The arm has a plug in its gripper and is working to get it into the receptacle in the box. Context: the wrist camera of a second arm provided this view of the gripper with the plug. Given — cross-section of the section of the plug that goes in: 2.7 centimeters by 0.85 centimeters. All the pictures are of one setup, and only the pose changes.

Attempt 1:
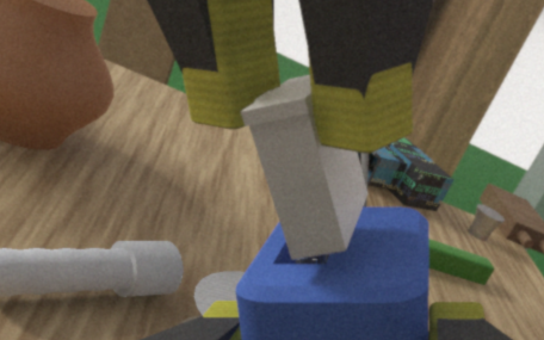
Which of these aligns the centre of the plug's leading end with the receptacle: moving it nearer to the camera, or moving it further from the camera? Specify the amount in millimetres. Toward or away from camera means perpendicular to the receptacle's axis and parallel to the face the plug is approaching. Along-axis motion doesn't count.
further, 8.4 mm
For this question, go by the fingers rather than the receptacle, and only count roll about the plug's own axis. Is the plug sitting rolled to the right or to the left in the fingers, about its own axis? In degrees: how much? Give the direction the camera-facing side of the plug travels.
right, 28 deg
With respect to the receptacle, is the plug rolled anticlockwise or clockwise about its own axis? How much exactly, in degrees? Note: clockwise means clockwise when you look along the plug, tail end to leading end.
clockwise, 2 deg

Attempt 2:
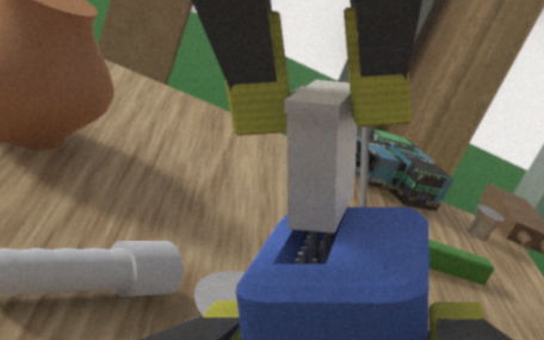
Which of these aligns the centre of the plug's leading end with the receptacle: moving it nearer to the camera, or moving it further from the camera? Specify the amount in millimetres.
nearer, 12.3 mm
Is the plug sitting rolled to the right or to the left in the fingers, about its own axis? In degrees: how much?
left, 11 deg
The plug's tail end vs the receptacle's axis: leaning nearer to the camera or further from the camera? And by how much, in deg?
nearer, 1 deg
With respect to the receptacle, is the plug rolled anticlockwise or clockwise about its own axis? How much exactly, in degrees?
clockwise, 2 deg

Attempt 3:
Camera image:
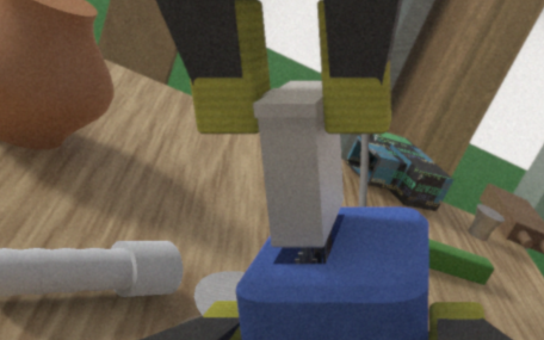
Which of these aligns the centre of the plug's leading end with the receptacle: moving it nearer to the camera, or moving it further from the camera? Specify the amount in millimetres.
0.0 mm
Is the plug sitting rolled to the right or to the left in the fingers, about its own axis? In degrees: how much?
0 deg
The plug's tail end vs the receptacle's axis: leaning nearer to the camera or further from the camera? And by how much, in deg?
0 deg
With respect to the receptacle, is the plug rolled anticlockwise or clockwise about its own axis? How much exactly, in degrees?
0 deg

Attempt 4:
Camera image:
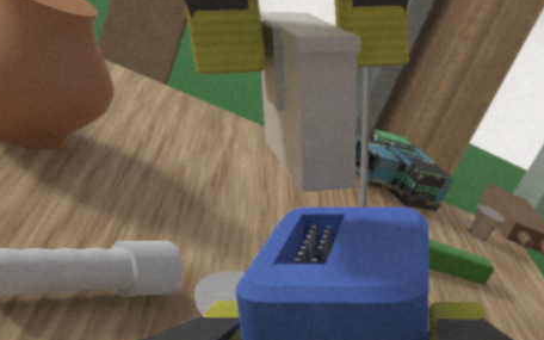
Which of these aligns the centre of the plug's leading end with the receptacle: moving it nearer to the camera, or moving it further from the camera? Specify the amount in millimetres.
nearer, 0.1 mm
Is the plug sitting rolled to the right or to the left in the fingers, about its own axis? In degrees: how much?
right, 11 deg
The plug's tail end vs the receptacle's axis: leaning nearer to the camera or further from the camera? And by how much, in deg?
nearer, 5 deg
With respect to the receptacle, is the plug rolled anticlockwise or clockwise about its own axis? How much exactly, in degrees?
anticlockwise, 24 deg

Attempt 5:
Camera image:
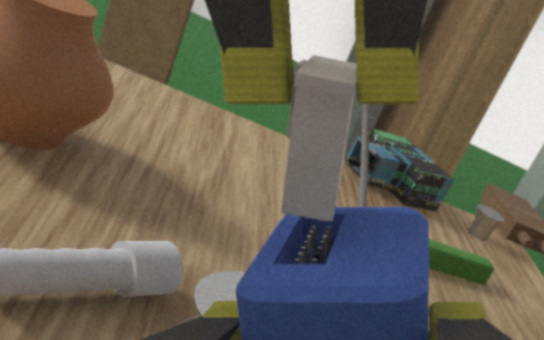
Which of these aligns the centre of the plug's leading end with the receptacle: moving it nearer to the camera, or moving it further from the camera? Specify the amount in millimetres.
nearer, 4.9 mm
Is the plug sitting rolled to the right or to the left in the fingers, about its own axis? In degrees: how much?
0 deg
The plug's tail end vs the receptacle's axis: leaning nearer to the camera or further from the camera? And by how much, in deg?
nearer, 2 deg
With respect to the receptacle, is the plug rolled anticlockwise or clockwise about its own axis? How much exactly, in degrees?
anticlockwise, 4 deg

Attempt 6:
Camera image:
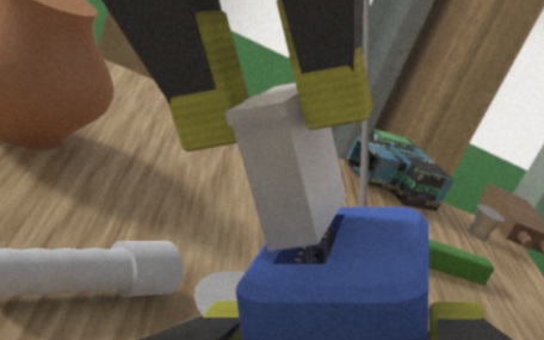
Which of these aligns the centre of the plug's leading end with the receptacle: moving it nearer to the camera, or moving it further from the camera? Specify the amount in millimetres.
0.0 mm
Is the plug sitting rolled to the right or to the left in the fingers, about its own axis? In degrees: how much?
left, 3 deg
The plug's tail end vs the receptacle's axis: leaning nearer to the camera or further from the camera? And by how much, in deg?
further, 2 deg
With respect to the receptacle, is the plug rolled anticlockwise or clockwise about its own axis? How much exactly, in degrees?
clockwise, 3 deg

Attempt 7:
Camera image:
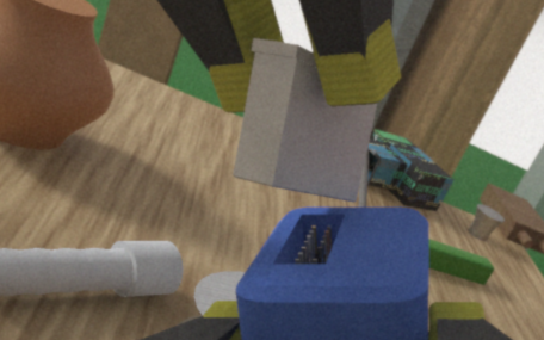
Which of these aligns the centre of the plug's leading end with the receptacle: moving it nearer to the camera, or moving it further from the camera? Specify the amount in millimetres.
nearer, 6.0 mm
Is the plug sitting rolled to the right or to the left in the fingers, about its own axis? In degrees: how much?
left, 4 deg
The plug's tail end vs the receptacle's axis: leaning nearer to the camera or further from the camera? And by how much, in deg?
further, 13 deg
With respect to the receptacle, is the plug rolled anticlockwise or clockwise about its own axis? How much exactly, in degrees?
clockwise, 27 deg

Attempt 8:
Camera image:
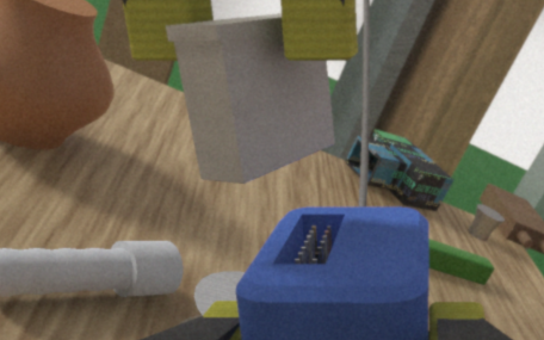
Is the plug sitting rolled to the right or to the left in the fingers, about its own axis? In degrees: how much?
left, 24 deg
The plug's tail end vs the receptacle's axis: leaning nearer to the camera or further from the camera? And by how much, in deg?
nearer, 1 deg
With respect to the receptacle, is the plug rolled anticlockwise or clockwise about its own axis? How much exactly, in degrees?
clockwise, 24 deg
